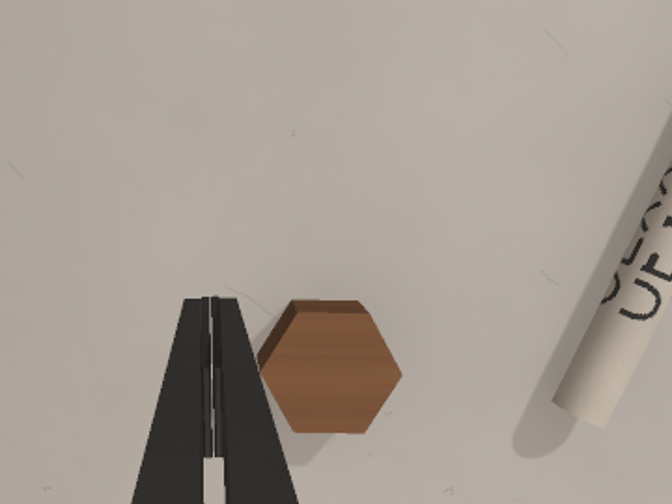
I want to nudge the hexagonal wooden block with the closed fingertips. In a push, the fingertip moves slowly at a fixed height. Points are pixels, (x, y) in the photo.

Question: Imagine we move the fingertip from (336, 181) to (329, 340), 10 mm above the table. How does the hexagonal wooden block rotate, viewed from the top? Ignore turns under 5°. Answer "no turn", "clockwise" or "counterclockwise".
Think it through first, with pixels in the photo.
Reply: In the photo, it goes mostly down.
The center of mass is at (326, 364).
The push's line passes through the center of mass.
Pushing down, through the center of mass, slides it with almost no turn.
Answer: no turn
